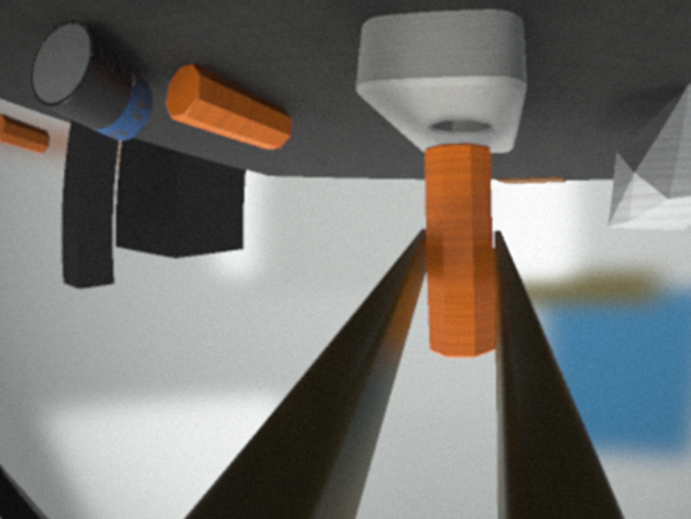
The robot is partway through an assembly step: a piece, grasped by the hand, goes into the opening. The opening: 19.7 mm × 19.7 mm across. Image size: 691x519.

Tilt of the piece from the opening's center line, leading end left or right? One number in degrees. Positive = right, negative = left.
-1
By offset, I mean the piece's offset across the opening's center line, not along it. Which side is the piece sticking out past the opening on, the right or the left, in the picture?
left
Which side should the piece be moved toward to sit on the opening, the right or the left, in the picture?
right
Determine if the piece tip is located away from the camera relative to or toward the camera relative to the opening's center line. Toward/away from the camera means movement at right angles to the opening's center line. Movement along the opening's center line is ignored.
toward
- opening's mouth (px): (461, 128)
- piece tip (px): (458, 148)
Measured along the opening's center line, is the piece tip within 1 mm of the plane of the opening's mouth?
no
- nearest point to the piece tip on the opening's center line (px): (461, 154)
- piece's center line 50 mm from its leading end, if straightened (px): (457, 313)
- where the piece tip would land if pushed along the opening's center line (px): (458, 120)
